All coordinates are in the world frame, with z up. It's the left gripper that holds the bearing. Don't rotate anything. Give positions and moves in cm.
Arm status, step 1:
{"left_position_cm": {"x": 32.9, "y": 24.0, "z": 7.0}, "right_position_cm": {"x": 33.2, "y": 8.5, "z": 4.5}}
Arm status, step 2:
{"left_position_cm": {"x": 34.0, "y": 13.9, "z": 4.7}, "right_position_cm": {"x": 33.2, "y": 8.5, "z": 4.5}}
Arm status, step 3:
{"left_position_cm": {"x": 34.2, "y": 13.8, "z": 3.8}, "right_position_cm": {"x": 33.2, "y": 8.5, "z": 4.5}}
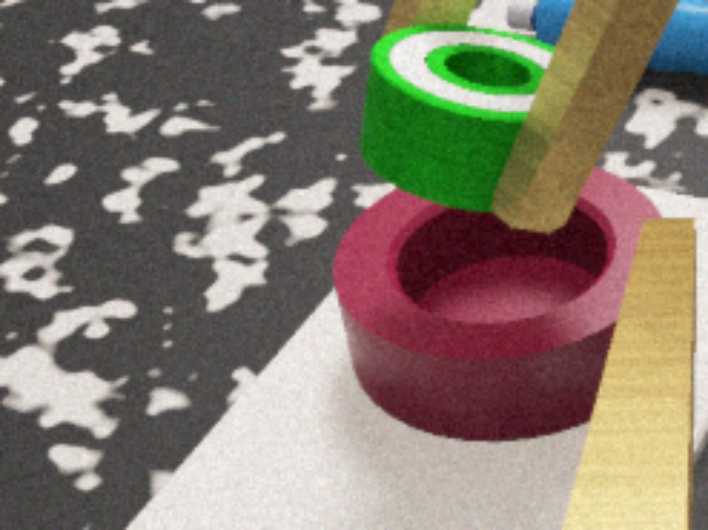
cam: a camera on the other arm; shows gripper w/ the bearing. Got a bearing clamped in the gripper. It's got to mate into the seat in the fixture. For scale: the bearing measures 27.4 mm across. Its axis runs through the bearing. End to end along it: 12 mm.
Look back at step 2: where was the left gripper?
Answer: {"x": 34.0, "y": 13.9, "z": 4.7}
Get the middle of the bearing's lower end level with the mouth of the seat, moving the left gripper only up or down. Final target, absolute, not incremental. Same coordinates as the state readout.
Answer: {"x": 34.2, "y": 13.8, "z": 1.8}
